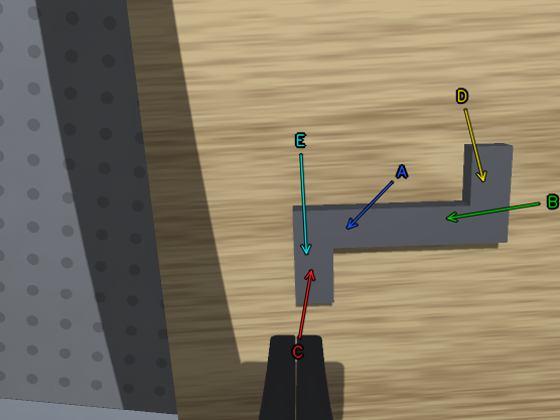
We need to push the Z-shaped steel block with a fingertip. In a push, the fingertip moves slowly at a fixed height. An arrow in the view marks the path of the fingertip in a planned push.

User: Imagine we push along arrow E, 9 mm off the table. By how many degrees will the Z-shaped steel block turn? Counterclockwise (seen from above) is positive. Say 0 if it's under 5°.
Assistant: 19
